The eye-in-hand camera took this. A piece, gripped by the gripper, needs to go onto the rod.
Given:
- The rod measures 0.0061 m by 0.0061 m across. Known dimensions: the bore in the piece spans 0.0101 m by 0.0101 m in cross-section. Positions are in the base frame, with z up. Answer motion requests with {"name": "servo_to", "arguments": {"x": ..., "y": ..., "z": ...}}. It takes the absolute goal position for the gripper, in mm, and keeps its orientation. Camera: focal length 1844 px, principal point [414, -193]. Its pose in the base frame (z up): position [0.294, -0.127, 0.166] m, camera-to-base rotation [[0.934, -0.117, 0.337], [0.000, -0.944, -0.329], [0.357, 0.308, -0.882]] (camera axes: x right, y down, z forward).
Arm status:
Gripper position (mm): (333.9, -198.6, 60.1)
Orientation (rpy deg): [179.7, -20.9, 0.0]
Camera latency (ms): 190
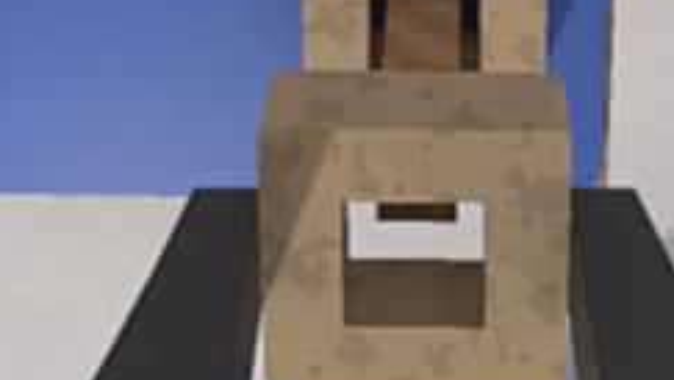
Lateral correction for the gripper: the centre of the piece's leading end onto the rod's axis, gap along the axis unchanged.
{"name": "servo_to", "arguments": {"x": 333.9, "y": -197.6, "z": 60.1}}
